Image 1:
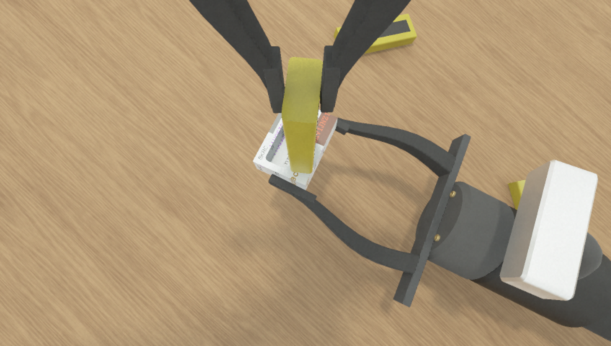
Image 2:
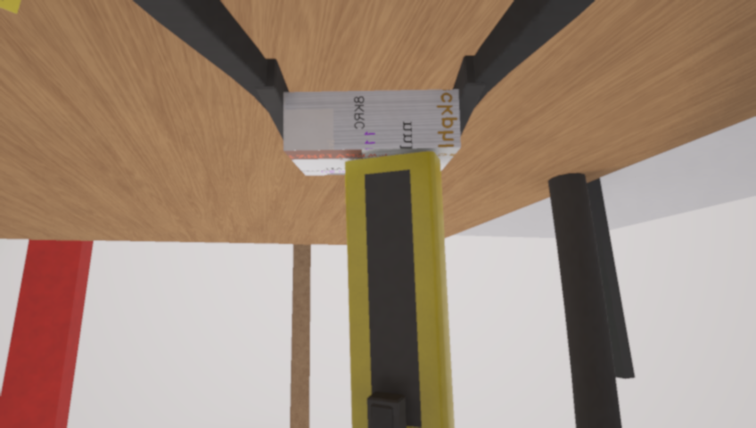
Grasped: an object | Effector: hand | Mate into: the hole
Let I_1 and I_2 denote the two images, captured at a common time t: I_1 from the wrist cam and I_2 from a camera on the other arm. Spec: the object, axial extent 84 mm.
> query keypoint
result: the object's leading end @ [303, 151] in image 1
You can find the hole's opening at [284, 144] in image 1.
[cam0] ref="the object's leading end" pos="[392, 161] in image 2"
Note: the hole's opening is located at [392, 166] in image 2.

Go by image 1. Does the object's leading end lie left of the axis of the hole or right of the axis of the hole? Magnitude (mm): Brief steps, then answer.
Tip at [303, 151], hole at [284, 144]
Gap along the axis ≈ 1.4 mm
Pushed straight in, it lands at [303, 152]
Its miss has a component of 17.8 px right
Scale that way ≈ 1.48 px/mm
Offset = 17.8 / 1.48 = 12.0 mm
Final answer: 12.0 mm right
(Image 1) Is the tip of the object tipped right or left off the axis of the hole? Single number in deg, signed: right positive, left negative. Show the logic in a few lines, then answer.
Tip at [303, 151]
50 mm back along its center line: [303, 121]
If it were straight, that would be at [302, 120]
The difference has a component of 0.9 px right
At about 1.93 px/mm, that's 0.9 / 1.93 = 0.5 mm
Its tail end leans asin(0.5 / 50) = 1° that way, so its tip points left
Final answer: -1
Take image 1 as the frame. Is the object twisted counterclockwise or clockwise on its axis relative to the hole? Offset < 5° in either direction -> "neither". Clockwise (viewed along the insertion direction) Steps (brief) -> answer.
Across its tip, its midline runs from [292, 150] to [314, 153]
Matched to the hole, that would run from [293, 147] to [313, 156]
So it's rolled about 19° counterclockwise
Final answer: Counterclockwise
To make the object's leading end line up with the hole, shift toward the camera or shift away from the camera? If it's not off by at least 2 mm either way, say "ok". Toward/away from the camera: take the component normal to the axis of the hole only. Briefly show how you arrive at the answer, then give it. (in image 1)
Image 1: tip at [303, 151], hole at [284, 144]
Image 2: tip at [392, 161], hole at [392, 166]
Let g be the gap along the axis, d the offset away from image 1's camera, and s the offset to the right in image 1
s ≈ 12.1 mm
In image 1 it looks -7.2 mm out along the axis: 0.36 g + 0.93 d - 0.07 s = -7.2
In image 2 it looks -1.6 mm out along the axis: 0.98 g + 0.11 d - 0.18 s = -1.6
Solving: g = 1.4 mm, d = -7.4 mm
Final answer: Away
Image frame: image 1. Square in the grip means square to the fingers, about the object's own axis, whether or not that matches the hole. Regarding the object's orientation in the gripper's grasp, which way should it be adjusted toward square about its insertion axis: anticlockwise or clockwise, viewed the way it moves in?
Anticlockwise
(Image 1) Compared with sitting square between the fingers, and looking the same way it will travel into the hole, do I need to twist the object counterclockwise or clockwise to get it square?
counterclockwise
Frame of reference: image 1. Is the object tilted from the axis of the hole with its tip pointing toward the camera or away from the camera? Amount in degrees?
1° away
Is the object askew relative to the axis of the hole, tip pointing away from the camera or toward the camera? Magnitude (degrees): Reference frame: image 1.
1° away
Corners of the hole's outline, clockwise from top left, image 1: [284, 121], [304, 130], [285, 169], [264, 159]
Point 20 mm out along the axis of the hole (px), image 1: [282, 133]
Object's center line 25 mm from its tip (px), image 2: [395, 237]
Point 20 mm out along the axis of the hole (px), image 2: [393, 221]
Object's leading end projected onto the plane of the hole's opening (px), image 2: [392, 156]
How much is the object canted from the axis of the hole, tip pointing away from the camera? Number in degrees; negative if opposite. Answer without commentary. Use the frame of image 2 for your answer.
1
